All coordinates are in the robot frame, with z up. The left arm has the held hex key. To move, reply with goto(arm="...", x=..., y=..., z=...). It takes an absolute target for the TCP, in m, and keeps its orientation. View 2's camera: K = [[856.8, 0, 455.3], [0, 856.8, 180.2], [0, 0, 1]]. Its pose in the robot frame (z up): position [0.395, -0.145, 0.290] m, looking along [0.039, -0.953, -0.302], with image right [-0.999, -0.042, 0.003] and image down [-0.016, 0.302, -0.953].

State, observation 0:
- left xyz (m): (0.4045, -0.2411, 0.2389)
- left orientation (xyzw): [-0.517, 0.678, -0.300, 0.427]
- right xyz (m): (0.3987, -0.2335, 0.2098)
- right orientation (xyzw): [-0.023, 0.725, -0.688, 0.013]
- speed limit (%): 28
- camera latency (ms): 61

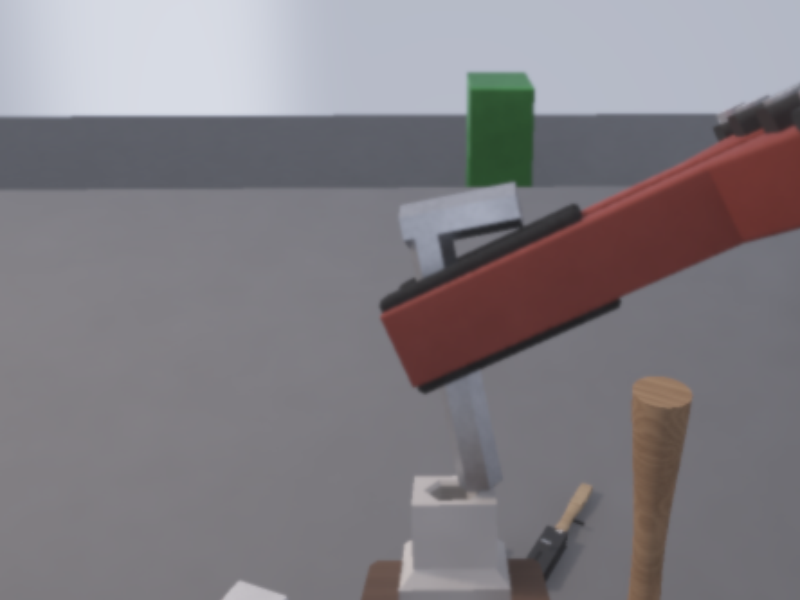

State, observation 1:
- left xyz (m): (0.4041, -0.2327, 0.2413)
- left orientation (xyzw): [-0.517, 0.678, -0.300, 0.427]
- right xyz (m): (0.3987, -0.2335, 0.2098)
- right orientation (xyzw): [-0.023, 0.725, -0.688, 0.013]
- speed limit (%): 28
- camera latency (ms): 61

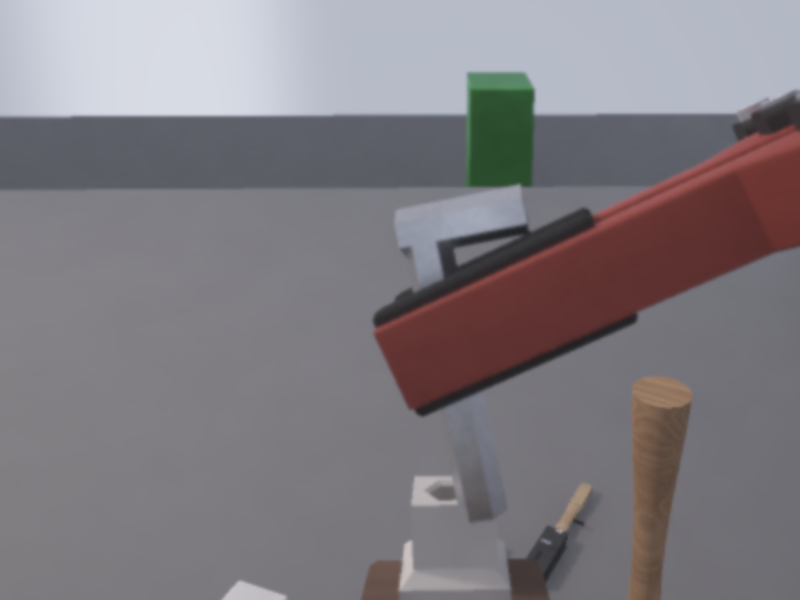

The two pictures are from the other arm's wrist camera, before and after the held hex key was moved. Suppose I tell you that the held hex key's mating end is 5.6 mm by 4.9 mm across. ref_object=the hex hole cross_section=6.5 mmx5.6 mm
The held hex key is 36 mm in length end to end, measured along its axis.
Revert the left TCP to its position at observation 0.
goto(arm="left", x=0.4045, y=-0.2411, z=0.2389)
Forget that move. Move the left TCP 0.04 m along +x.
goto(arm="left", x=0.4441, y=-0.2327, z=0.2413)
